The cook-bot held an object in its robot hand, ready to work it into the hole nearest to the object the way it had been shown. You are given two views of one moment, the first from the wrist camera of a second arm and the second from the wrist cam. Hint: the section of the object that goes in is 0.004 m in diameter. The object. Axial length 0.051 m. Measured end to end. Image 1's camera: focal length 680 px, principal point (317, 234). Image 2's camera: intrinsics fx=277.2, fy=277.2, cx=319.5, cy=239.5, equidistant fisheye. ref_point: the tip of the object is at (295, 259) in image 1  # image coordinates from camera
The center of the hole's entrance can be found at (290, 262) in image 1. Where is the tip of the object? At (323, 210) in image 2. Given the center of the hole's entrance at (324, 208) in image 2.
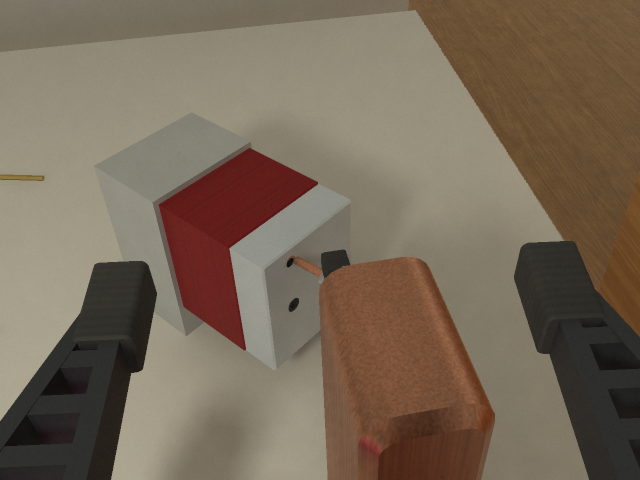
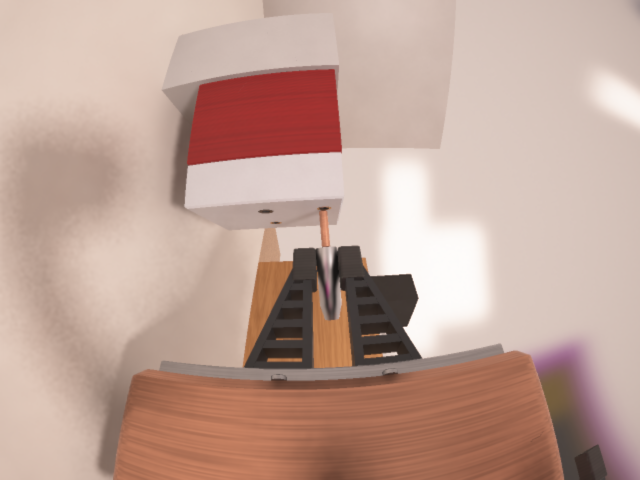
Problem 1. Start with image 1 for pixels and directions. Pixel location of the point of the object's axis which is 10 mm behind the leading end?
(312, 268)
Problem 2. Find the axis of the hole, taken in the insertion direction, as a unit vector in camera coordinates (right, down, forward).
[-0.75, -0.41, 0.51]
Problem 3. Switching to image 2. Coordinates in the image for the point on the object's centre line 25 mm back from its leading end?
(327, 262)
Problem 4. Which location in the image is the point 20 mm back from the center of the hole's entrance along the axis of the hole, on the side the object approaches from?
(326, 251)
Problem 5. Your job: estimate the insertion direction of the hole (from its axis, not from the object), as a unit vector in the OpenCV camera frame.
[-0.05, -0.99, 0.13]
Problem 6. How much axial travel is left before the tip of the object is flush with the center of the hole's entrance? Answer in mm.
0 mm
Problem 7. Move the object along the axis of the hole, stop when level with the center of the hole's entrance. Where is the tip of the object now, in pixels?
(323, 210)
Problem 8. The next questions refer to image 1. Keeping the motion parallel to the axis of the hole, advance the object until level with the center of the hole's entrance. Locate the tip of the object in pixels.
(295, 259)
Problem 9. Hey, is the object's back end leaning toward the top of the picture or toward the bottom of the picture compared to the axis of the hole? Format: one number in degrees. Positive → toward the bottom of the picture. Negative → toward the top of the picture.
-2
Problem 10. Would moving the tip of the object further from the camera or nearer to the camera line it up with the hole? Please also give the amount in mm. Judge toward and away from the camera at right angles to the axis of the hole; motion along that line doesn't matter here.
nearer, 2 mm
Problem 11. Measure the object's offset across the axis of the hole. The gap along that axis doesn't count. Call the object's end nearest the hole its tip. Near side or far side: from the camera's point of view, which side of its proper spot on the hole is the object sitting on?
Far side
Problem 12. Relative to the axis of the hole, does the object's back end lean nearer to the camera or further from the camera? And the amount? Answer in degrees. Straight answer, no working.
nearer, 1°
